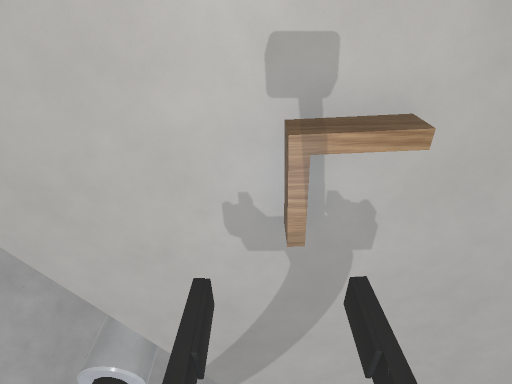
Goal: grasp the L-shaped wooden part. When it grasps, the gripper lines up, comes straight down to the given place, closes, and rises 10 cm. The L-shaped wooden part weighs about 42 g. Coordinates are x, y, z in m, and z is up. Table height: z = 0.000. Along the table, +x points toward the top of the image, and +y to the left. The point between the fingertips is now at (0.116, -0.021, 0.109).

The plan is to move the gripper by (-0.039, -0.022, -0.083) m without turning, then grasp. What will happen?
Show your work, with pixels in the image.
Open fingertips: (258, 235) and (336, 234)
Their height above the table: 0.026 m
Way in: clear.
The fingers overlap it by 0.003 m from their tips.
Width at the pads: 0.014 m
Once gripped, the pads press on it head-on.
Weight: about 42 g
Center of mass: (323, 164), 0.058 m horizontally from the middle of where it's gripped
The pads can hold that.
Answer: It's held firmly, and lifts cleanly.

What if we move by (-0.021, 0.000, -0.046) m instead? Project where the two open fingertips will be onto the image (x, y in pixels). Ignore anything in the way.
(225, 252) and (320, 251)

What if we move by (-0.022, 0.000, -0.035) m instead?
(223, 266) and (324, 265)

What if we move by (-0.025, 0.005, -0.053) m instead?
(218, 249) and (309, 248)

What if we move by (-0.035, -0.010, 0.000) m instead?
(237, 334) and (353, 333)

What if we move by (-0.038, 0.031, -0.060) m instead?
(185, 255) and (270, 254)

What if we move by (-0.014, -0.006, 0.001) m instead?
(227, 311) and (354, 310)

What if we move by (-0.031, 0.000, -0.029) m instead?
(222, 284) and (323, 283)

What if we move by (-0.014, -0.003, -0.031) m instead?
(227, 262) and (333, 261)
